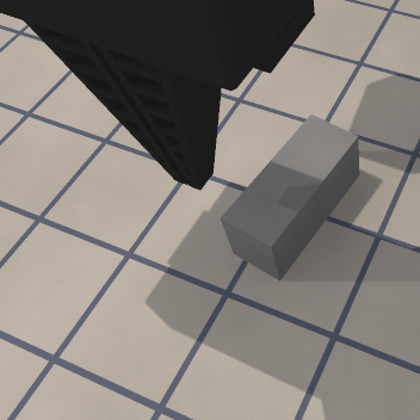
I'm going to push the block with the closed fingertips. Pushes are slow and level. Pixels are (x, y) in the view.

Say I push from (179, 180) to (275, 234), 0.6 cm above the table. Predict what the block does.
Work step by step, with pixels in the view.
In the view, it goes mostly right.
The center of mass is at (296, 194). Projected to the push's height, it's at (297, 204).
The push's line passes below the center of mass.
Pushing right, below the center of mass, turns it counterclockwise.
Answer: It slides, and turns counterclockwise by about 35° (seen from above).
